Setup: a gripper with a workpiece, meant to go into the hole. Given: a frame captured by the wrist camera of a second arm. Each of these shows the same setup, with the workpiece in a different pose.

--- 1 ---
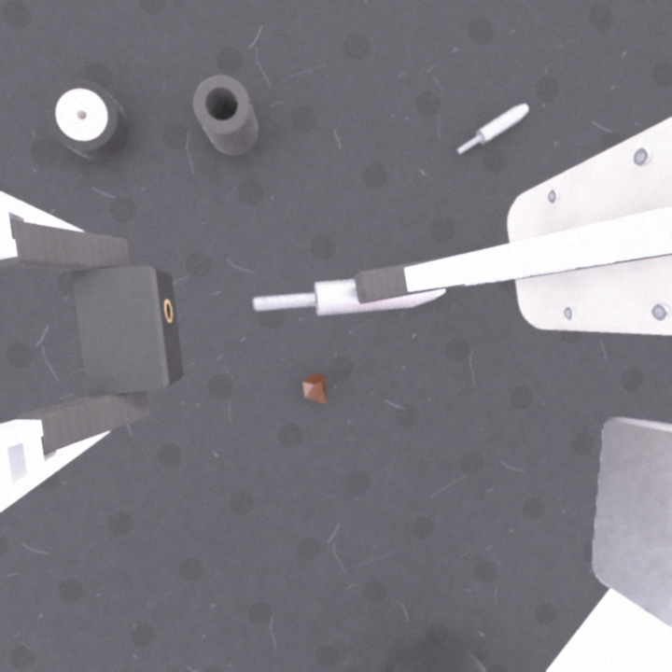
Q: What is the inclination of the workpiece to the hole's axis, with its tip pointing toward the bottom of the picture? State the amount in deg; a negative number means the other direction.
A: 0

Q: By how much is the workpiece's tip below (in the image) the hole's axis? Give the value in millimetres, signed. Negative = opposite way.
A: 0

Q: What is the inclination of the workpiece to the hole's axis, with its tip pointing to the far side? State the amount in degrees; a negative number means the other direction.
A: 0

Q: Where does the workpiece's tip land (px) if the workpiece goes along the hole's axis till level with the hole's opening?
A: (165, 312)

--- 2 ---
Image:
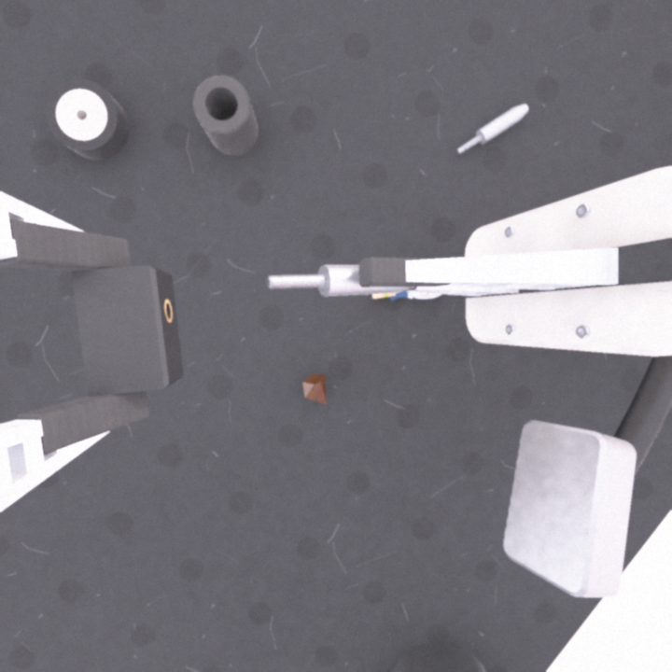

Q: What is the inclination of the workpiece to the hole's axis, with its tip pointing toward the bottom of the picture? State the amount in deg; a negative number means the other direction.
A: -2

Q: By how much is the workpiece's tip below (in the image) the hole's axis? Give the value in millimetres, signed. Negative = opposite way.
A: -6

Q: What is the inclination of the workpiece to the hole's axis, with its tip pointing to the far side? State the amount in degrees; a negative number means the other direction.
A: -19

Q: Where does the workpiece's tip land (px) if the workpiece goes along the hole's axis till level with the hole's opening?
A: (166, 290)

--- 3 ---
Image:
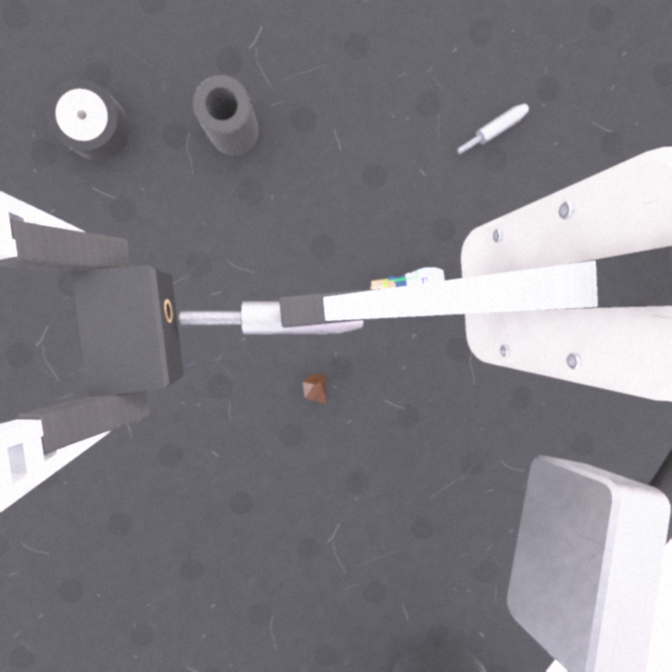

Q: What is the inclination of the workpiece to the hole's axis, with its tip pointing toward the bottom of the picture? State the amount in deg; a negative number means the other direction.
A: -5

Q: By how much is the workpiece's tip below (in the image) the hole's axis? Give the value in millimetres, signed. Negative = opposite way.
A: 2

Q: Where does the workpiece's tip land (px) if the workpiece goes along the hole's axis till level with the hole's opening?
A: (172, 318)

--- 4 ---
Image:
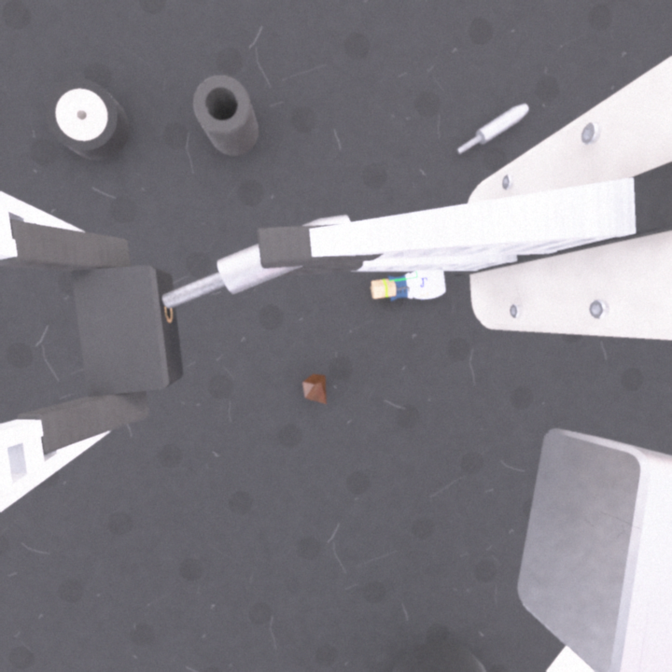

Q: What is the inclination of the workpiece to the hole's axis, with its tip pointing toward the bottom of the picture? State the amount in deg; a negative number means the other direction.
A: 17

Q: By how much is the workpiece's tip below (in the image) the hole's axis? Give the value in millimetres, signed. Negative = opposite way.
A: -2

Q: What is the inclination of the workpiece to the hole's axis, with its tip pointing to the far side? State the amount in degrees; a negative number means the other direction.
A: 9

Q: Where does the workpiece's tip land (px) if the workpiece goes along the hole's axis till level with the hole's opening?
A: (162, 302)

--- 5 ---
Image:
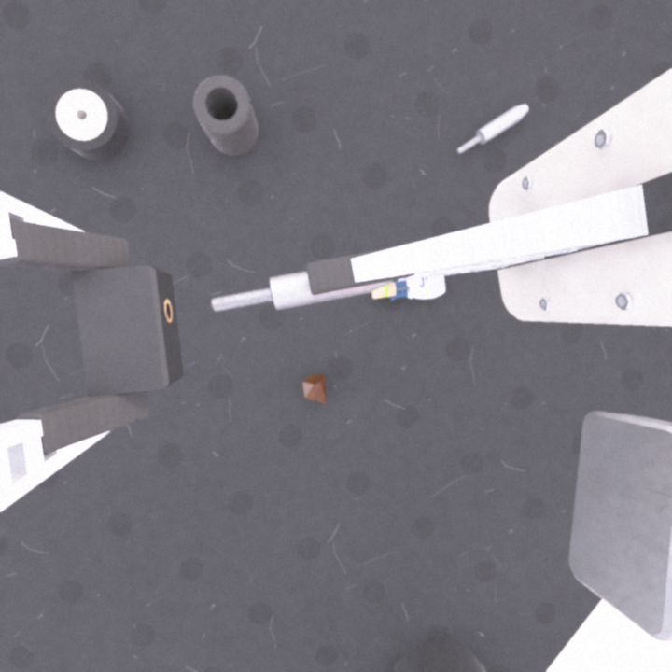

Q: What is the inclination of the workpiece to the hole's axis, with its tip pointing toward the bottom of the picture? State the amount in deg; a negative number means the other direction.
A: 6

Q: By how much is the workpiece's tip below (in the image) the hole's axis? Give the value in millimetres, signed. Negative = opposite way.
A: 0

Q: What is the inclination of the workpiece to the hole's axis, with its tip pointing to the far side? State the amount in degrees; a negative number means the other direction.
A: 4

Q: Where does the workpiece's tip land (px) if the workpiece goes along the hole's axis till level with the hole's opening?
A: (170, 308)

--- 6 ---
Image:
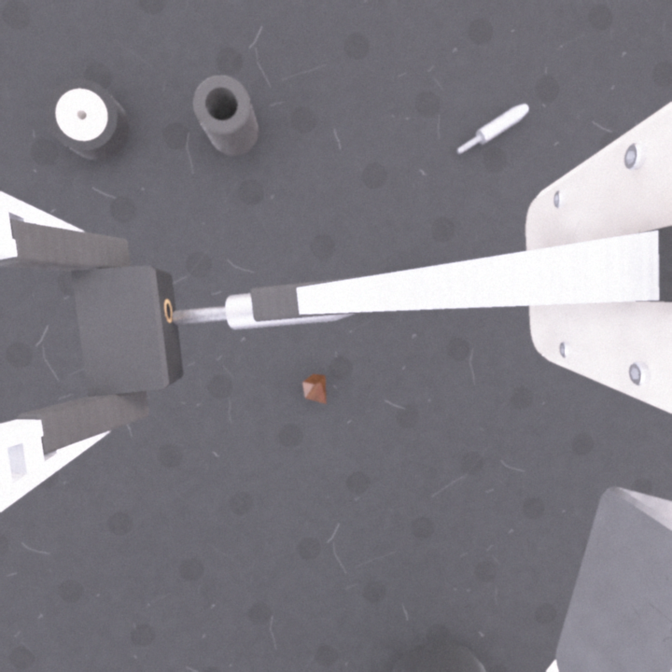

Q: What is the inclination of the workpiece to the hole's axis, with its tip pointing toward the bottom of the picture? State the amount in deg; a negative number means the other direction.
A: 1

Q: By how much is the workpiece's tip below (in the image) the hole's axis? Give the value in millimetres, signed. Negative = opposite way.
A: 2

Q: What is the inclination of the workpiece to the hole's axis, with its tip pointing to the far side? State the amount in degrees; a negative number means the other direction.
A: 17

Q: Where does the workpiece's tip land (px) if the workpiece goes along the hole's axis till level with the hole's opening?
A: (172, 318)

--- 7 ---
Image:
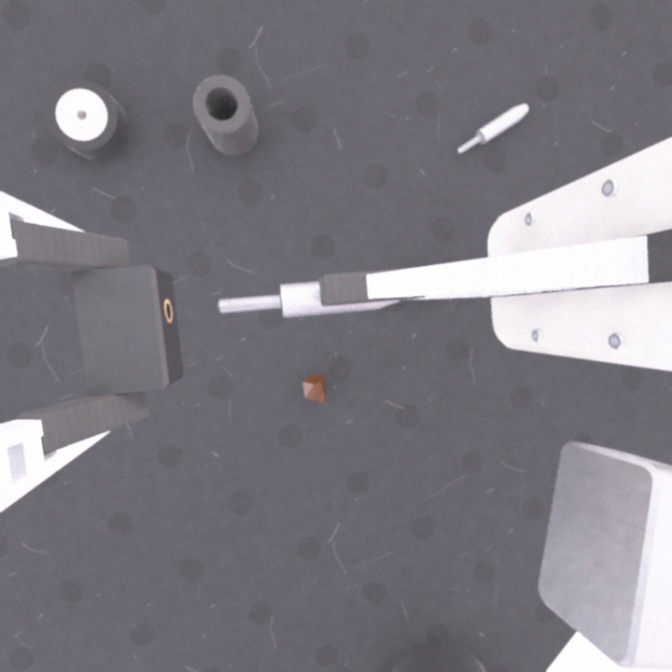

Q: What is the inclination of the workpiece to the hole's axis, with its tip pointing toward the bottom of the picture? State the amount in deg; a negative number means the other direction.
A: 0

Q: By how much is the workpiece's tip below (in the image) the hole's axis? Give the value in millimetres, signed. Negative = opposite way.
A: 0

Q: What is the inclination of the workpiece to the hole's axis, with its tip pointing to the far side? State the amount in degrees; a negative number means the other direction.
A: 0

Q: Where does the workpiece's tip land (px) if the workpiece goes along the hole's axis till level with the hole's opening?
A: (168, 310)

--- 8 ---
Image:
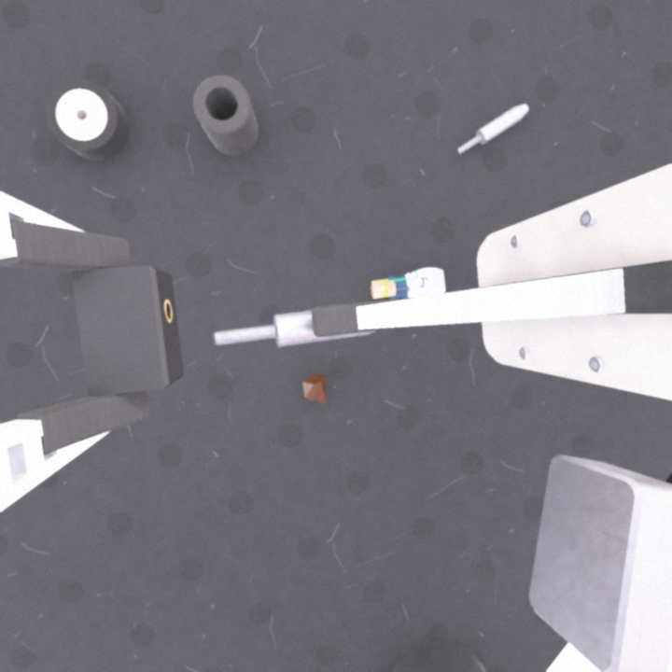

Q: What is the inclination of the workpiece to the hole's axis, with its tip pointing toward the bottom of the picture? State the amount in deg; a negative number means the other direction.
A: 1

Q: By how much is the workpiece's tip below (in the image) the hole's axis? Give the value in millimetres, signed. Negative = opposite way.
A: 9

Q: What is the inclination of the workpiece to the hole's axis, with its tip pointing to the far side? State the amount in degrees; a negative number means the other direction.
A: -7

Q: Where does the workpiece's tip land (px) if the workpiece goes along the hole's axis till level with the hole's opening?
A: (172, 342)
